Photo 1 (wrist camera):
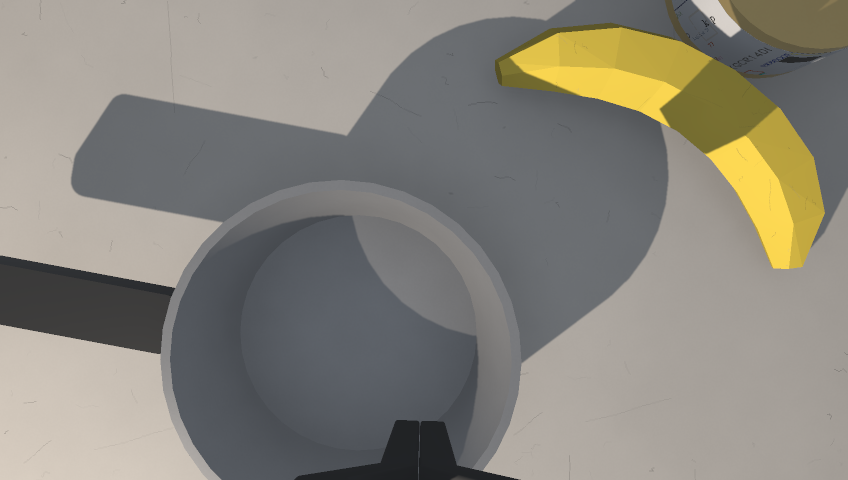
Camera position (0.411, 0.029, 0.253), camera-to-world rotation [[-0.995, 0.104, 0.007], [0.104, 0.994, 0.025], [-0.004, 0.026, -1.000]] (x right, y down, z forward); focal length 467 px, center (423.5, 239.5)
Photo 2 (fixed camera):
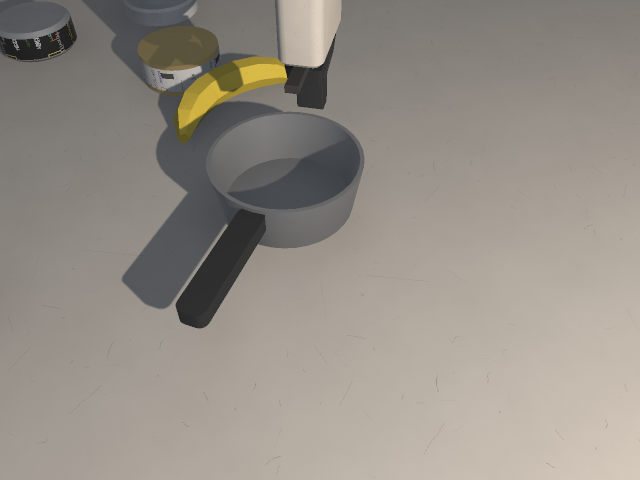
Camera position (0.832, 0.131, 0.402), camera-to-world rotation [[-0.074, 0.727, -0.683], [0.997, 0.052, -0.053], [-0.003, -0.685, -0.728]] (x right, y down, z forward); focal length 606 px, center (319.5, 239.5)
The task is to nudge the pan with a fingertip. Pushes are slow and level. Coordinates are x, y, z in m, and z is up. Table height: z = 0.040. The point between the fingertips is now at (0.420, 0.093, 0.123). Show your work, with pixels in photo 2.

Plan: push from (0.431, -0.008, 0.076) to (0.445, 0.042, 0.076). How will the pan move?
Center of mass: (283, 190)
Path: (194, 152) to (248, 166)
The line of the push goes through the center of mass.
That leaves almost no lever to turn it.
Answer: It slides along with almost no turn.
